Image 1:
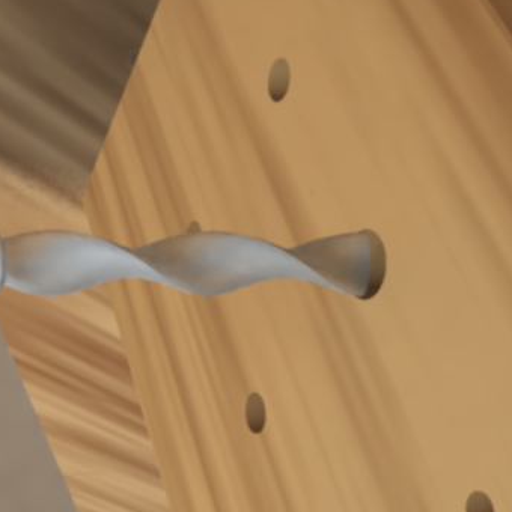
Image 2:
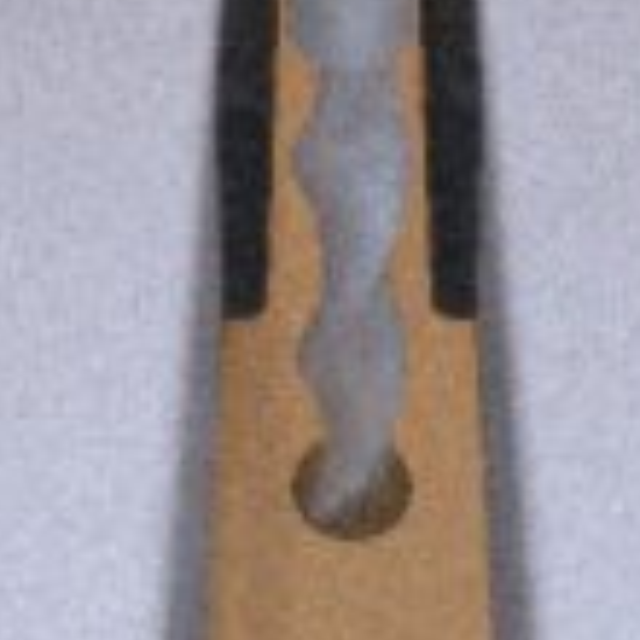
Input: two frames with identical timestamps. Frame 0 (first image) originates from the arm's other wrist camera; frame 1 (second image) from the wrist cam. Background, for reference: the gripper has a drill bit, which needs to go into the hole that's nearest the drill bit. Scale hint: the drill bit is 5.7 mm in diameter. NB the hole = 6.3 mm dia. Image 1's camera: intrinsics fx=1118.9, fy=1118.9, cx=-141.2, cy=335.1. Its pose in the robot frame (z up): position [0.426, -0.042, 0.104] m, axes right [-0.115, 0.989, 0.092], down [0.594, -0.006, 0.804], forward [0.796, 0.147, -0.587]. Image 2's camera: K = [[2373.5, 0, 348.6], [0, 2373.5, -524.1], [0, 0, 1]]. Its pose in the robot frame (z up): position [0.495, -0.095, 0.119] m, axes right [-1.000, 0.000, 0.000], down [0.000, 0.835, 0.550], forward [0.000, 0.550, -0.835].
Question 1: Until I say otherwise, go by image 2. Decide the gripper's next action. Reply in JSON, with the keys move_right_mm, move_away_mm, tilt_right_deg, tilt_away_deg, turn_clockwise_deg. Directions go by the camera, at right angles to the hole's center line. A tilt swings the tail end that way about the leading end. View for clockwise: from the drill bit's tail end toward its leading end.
{"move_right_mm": 0.1, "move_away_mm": -0.1, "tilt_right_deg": 0, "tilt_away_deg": 0, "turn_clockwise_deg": 0}
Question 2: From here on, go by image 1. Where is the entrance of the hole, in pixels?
(364, 264)
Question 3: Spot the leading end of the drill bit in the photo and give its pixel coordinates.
(362, 264)
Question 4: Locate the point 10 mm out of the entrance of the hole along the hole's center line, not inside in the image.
(258, 264)
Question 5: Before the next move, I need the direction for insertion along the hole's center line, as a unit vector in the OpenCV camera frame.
[0.99, -0.01, 0.15]
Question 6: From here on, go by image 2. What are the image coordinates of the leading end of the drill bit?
(349, 481)
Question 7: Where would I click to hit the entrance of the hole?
(352, 485)
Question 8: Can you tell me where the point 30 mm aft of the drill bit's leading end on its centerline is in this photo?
(349, 78)
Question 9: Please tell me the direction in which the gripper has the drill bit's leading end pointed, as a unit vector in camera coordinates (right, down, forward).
[0.00, 0.84, 0.55]
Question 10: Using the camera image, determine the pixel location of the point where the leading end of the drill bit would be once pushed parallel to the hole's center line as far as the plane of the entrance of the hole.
(349, 483)
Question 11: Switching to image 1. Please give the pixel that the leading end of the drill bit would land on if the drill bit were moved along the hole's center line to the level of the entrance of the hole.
(363, 264)
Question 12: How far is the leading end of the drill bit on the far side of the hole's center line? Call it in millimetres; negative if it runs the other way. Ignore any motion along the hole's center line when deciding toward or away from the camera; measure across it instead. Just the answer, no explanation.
0.2
